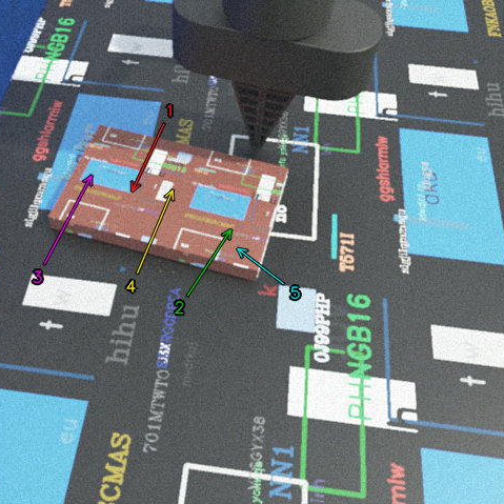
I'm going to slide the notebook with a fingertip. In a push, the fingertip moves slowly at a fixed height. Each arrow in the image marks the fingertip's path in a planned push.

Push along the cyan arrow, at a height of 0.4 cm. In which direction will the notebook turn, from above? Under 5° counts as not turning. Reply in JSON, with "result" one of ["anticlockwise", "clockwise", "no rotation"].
{"result": "no rotation"}
